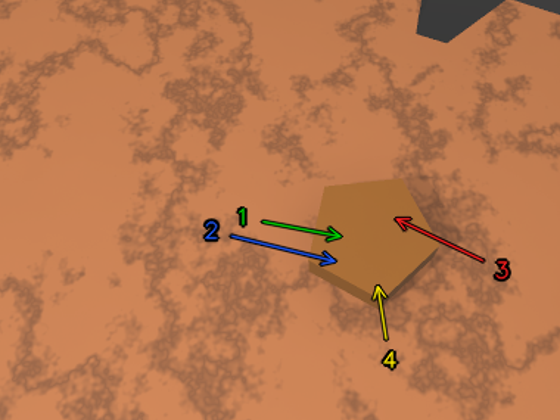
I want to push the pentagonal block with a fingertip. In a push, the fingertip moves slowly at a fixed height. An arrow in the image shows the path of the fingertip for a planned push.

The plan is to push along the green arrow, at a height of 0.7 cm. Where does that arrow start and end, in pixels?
From [262, 221] to [340, 236]

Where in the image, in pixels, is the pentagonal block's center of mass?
[369, 239]

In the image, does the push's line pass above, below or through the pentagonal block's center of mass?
Through it

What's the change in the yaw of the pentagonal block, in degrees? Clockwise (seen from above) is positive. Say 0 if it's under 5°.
0
